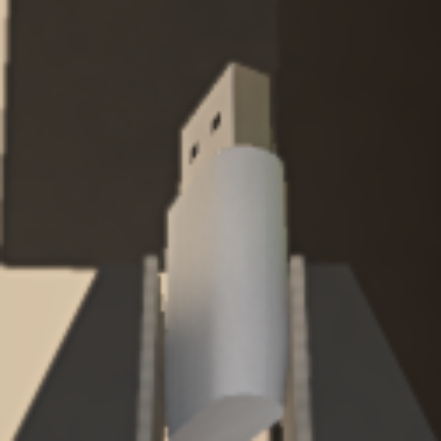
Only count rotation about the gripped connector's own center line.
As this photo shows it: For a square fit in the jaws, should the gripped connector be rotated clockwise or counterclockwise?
Counterclockwise
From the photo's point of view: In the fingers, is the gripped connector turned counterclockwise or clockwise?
Clockwise
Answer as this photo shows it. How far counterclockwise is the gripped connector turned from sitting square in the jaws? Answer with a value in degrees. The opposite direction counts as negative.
-28
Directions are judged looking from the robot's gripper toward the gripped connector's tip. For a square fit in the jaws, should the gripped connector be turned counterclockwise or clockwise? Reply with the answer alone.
Counterclockwise
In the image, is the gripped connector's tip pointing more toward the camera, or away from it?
Away
